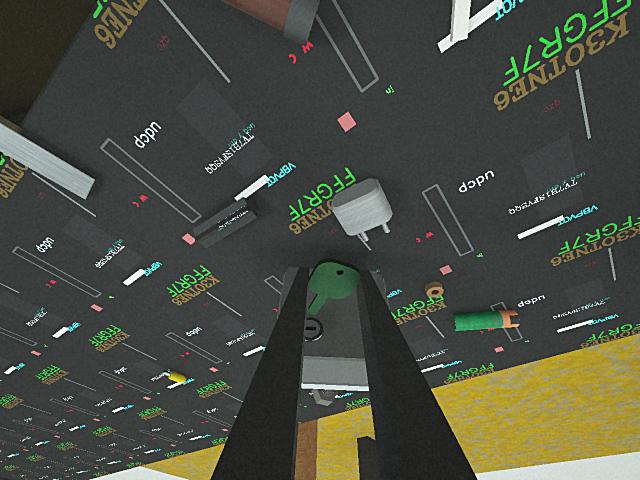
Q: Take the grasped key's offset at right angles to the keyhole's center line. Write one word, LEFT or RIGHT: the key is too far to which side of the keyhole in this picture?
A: RIGHT

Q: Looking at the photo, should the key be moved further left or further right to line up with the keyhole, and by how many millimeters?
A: Further left, 1.4 mm

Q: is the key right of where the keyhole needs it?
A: yes

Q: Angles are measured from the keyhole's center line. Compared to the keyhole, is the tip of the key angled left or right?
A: Left.

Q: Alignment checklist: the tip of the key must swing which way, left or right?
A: right

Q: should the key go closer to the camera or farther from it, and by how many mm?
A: farther from the camera, 3.8 mm
